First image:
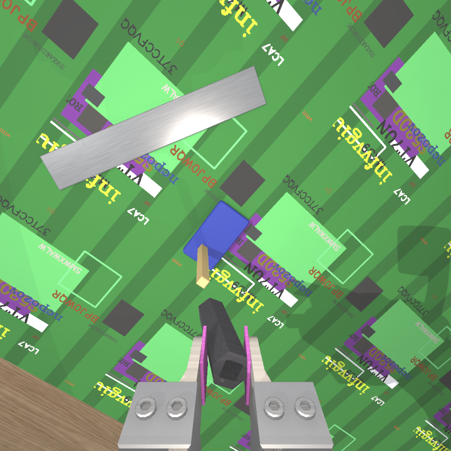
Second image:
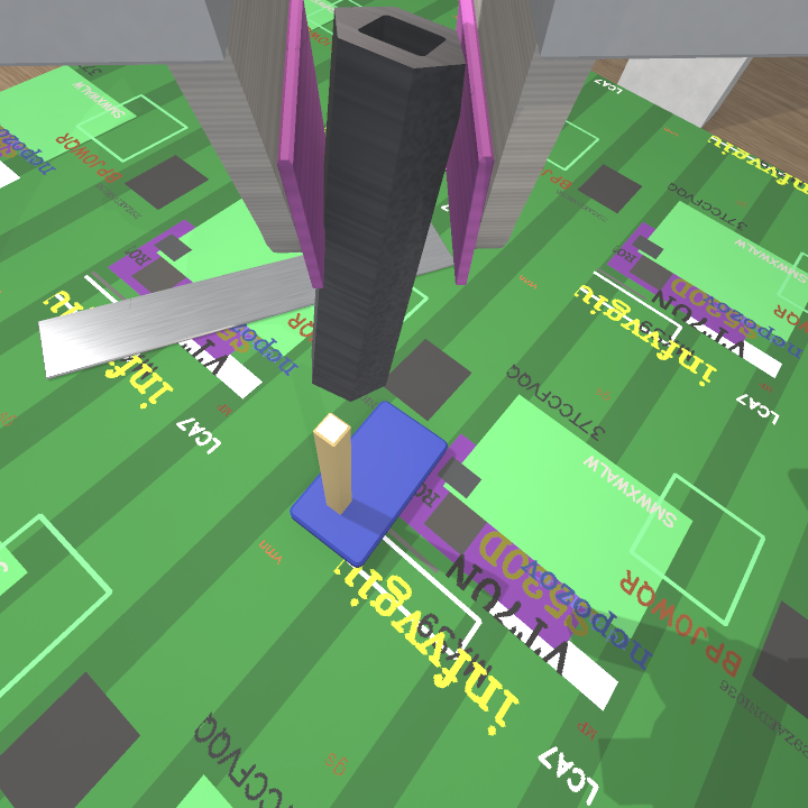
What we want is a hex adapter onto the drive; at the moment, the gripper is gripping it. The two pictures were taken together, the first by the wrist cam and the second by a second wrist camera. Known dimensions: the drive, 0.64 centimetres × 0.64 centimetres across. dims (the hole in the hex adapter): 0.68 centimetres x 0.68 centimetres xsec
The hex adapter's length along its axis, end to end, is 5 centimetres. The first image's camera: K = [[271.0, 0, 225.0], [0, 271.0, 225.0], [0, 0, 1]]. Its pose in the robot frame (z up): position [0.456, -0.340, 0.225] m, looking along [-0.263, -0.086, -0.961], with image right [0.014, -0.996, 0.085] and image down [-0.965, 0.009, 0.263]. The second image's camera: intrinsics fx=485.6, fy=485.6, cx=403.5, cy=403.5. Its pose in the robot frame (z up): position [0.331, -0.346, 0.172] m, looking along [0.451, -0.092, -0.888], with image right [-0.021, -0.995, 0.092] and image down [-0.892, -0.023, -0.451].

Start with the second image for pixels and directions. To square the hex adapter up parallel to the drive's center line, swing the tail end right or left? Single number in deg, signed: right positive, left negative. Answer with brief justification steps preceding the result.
Leading end at (348, 369)
30 mm back along its center line: (372, 220)
If it were straight, that would be at (345, 241)
The difference has a component of 29.3 px right
At about 8.09 px/mm, that's 29.3 / 8.09 = 3.6 mm
Its tail end leans asin(3.6 / 30) = 7° that way, so its leading end points left
Answer: -7

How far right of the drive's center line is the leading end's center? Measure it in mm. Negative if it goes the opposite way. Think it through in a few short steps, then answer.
Leading end at (348, 369), drive at (332, 428)
Gap along the axis ≈ 28.8 mm
Pushed straight on, it lands at (349, 433)
Its miss has a component of 17.1 px right
Scale that way ≈ 4.41 px/mm
Offset = 17.1 / 4.41 = 3.9 mm
Answer: +3.9

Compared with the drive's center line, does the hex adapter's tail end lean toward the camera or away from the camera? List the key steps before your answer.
If it were straight, the hex adapter would be seen about 31° from end-on
It's seen about 40° from end-on
Its tail end leans 40 - 31 = 9° away from the camera, so its leading end points toward the camera
Answer: Away

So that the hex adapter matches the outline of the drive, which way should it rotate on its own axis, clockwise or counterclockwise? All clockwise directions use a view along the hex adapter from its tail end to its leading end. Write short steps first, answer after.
Across its leading end, its midline runs from (313, 352) to (383, 385)
Matched to the drive, that would run from (318, 348) to (379, 390)
So it's rolled about 11° counterclockwise
Answer: Clockwise

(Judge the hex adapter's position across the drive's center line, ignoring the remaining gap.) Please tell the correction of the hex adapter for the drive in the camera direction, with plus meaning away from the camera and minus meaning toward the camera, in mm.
+1.6 mm
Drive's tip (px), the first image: (203, 283)
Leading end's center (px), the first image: (210, 310)
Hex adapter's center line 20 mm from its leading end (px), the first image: (217, 328)
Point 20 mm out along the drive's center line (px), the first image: (203, 299)
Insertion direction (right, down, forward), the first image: [-0.09, -0.26, 0.96]
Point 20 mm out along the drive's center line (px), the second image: (327, 386)
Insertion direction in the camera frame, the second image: [-0.09, 0.45, 0.89]
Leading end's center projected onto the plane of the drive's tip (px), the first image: (209, 284)

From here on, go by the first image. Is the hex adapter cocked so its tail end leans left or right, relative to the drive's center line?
Right

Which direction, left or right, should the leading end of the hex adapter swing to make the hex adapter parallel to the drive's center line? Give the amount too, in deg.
Right, 6 deg
